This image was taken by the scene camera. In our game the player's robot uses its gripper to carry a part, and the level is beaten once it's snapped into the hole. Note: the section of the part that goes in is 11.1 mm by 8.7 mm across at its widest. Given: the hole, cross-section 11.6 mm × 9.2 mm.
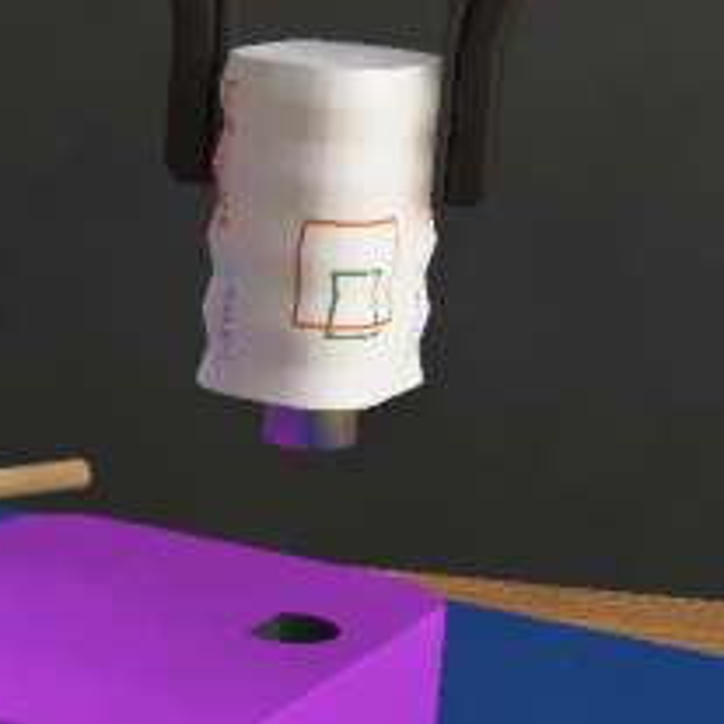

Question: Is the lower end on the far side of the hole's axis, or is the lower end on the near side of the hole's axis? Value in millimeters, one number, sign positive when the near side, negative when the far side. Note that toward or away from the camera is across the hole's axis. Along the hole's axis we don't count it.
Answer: 0
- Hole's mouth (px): x=290, y=627
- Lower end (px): x=305, y=438
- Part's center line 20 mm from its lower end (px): x=320, y=264
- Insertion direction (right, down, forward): [-0.07, 0.97, 0.22]
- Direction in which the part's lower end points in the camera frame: [-0.08, 0.97, 0.23]
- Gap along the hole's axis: 22 mm
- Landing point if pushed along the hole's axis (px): x=290, y=627
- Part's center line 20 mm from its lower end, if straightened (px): x=319, y=264
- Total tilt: 0 degrees
